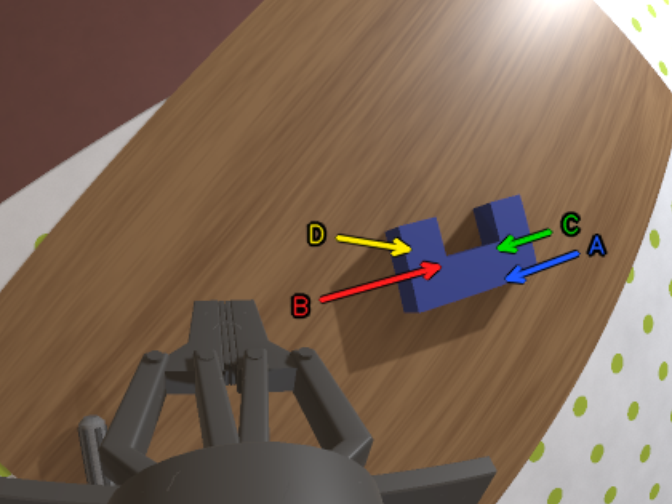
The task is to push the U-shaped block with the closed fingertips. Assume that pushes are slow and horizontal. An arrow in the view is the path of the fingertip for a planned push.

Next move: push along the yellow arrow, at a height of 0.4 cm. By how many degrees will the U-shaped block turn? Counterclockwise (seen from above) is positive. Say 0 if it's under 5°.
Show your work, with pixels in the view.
The push goes from (338, 237) to (407, 249).
In the view, it goes mostly right.
The center of mass is at (467, 257). Projected to the push's height, it's at (462, 258).
The push's line passes through the center of mass.
Pushing right, through the center of mass, slides it with almost no turn.
Answer: 0
